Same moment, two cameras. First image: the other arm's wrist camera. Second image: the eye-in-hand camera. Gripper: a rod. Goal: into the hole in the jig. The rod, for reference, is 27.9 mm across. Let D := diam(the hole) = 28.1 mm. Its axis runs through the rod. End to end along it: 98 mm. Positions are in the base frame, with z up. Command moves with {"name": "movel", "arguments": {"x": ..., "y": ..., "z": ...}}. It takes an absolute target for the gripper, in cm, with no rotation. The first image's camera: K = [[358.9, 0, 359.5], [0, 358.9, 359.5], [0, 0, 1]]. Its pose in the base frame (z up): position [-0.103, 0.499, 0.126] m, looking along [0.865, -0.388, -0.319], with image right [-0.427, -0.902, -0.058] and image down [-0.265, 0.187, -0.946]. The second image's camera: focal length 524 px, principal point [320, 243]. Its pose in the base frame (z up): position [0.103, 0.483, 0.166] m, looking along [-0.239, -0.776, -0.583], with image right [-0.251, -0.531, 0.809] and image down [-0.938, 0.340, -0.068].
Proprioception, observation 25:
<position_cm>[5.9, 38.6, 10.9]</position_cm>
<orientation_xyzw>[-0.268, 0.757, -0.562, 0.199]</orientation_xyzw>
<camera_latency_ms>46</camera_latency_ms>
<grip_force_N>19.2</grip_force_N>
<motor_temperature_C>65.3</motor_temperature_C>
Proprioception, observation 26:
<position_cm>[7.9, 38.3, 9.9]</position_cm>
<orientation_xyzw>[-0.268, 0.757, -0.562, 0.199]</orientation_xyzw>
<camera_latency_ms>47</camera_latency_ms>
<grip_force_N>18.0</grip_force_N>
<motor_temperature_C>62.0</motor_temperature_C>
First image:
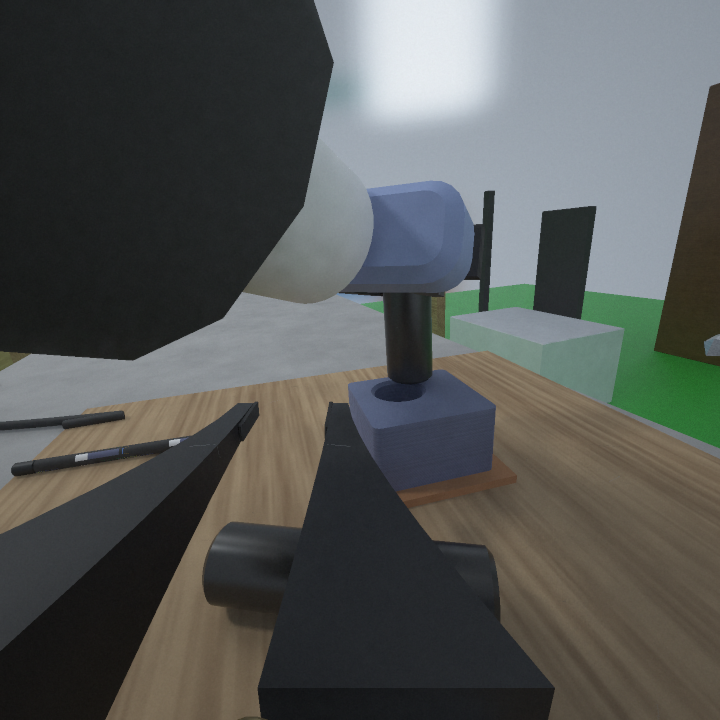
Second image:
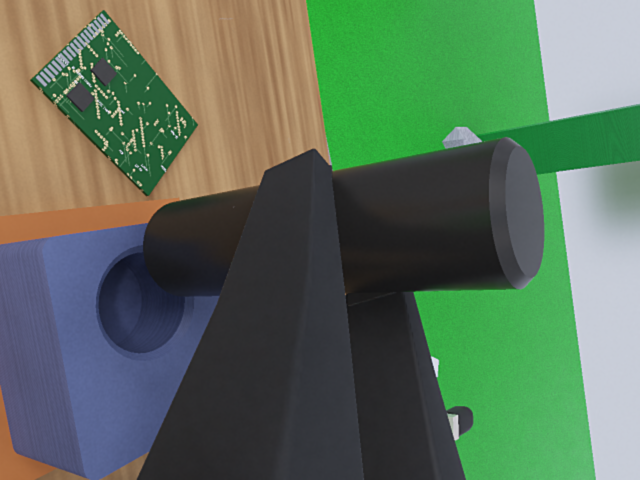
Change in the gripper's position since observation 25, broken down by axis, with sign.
[2.0, -0.3, -1.0]

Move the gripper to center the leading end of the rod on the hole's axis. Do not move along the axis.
{"name": "movel", "arguments": {"x": 6.9, "y": 39.8, "z": 9.9}}

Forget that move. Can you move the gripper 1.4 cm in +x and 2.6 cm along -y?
{"name": "movel", "arguments": {"x": 9.3, "y": 35.7, "z": 9.9}}
